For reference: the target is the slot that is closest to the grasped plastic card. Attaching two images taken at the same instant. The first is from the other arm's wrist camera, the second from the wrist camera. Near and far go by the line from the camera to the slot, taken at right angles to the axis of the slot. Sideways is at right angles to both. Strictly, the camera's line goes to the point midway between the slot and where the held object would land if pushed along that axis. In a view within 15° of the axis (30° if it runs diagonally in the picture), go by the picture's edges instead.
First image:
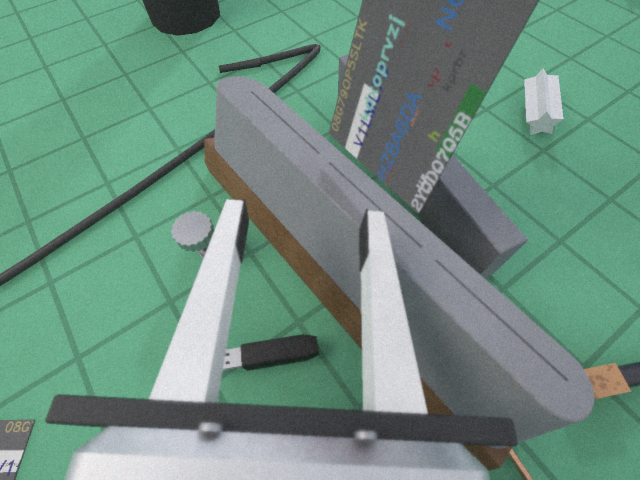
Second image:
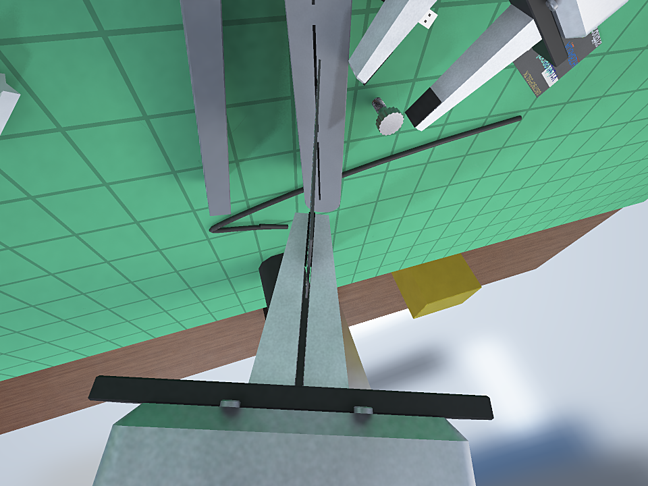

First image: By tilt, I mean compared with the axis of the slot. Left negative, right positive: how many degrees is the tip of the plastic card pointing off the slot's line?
3°
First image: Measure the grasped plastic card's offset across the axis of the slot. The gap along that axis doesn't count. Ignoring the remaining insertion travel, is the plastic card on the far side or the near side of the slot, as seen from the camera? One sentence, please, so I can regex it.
It is on the far side.
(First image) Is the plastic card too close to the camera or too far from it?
Too far
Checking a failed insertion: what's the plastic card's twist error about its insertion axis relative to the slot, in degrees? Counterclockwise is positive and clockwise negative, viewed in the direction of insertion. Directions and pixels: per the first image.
-5°
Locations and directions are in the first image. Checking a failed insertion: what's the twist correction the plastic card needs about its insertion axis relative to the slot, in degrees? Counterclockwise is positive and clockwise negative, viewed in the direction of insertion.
5°
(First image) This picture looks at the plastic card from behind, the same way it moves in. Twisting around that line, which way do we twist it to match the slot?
Counterclockwise.
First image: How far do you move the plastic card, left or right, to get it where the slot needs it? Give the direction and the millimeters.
6.3 mm right
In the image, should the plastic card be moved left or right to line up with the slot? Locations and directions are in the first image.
Right
